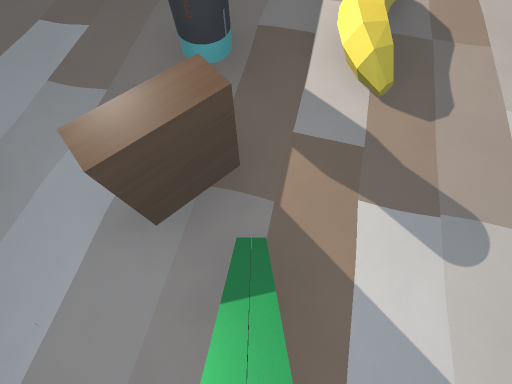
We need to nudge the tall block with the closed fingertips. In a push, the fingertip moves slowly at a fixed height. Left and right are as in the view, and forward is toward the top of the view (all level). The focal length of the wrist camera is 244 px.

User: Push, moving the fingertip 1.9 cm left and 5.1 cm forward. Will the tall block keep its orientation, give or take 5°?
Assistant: No.
